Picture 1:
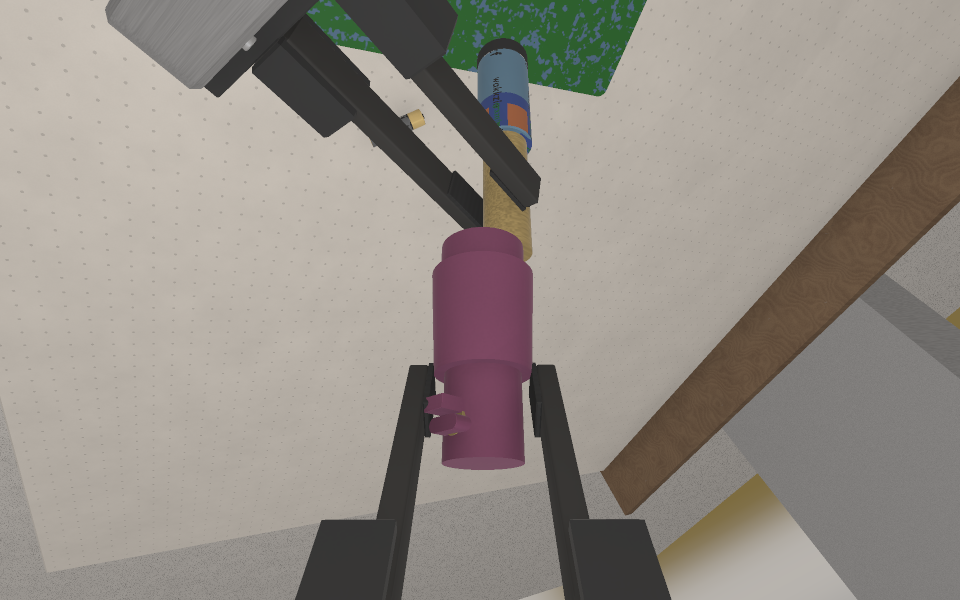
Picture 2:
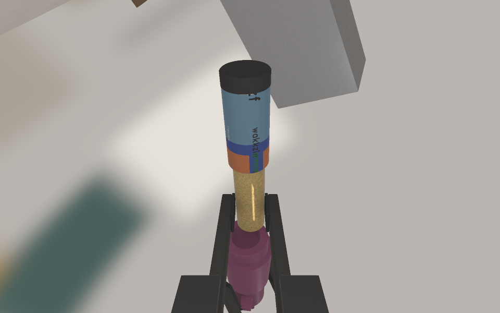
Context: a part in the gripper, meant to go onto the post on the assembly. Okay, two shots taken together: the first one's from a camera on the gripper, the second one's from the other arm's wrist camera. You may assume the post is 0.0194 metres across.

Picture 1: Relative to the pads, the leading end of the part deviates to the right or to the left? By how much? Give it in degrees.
0°
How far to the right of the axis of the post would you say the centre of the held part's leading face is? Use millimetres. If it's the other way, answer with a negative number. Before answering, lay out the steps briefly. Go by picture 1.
Leading end at [482, 249], post at [507, 253]
Gap along the axis ≈ 2.1 mm
Pushed straight on, it lands at [482, 244]
Its miss has a component of 25.1 px to the left
Scale that way ≈ 2.58 px/mm
Offset = 25.1 / 2.58 = 9.7 mm
Final answer: -9.7
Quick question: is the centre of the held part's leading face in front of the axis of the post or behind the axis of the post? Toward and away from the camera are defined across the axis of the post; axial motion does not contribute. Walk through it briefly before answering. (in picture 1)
Picture 1: leading end at [482, 249], post at [507, 253]
Picture 2: leading end at [245, 236], post at [250, 220]
Let g be the gap along the axis, d the offset away from picture 1's camera, and s the offset to the right in picture 1
s ≈ -9.7 mm
In picture 1 it looks -2.0 mm out along the axis: 0.86 g + 0.52 d + 0.01 s = -2.0
In picture 2 it looks 10.2 mm out along the axis: 0.62 g - 0.64 d - 0.45 s = 10.2
Solving: g = 2.1 mm, d = -7.1 mm
Final answer: In front
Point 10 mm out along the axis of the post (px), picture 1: [508, 276]
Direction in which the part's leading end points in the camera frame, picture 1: [0.00, -0.90, 0.44]
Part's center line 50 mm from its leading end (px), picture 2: [248, 274]
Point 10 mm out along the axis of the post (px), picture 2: [251, 229]
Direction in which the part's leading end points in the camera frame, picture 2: [-0.03, -0.79, -0.62]
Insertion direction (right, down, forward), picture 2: [-0.03, -0.79, -0.62]
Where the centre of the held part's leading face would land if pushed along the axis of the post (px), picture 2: [245, 234]
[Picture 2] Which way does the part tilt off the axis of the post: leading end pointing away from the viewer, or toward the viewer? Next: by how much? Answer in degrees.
0°
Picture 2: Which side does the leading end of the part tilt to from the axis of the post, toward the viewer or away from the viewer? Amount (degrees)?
0°
